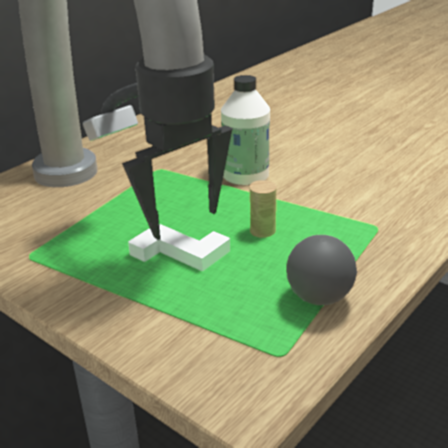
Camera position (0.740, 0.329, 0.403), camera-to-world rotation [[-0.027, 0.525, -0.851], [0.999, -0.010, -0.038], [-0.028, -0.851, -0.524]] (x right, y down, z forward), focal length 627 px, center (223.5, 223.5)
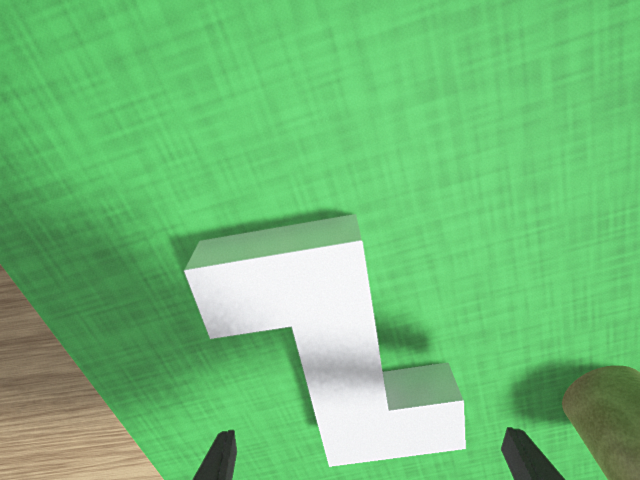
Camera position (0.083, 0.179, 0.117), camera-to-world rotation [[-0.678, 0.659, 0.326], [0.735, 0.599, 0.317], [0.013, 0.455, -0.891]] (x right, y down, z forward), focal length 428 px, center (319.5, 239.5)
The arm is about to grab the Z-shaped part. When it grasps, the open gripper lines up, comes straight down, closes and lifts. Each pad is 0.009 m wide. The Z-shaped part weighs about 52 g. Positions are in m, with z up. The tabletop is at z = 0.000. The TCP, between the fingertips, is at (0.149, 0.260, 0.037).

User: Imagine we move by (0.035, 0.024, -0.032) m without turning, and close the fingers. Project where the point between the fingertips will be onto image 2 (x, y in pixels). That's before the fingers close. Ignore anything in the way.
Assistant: (339, 441)

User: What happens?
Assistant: A finger catches its edge, and pushes it aside.

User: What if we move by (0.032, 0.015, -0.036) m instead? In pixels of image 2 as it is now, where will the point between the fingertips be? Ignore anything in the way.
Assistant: (327, 418)

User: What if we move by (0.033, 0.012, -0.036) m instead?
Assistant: (319, 415)

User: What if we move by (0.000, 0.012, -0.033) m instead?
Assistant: (382, 373)

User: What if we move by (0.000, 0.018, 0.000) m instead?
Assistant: (413, 466)
